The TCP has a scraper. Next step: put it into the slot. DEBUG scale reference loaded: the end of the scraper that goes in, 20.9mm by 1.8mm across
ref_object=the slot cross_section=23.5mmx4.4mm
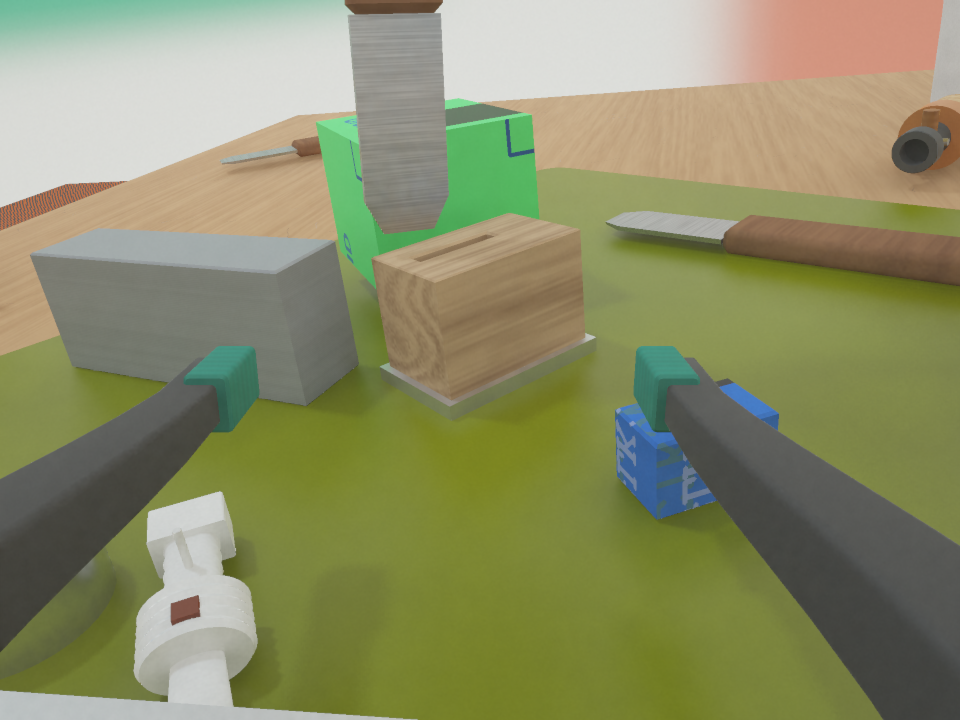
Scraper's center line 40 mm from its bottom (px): (397,56)
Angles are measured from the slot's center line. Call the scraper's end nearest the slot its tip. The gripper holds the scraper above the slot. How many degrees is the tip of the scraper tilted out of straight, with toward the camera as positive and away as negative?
+3°
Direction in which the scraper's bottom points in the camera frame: [0.03, 0.92, 0.39]
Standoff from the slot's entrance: 5.0 mm
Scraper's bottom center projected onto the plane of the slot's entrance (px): (412,250)
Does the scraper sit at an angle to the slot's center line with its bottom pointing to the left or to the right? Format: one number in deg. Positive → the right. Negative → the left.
-5
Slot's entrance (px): (455,245)
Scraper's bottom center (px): (409,231)
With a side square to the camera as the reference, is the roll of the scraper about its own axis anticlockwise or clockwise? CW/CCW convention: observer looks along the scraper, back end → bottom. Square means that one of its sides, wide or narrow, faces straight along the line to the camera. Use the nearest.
Anticlockwise
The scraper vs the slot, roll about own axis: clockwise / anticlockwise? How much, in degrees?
Clockwise, 16 degrees
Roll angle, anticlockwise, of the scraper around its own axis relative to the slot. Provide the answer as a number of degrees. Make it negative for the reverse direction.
-16
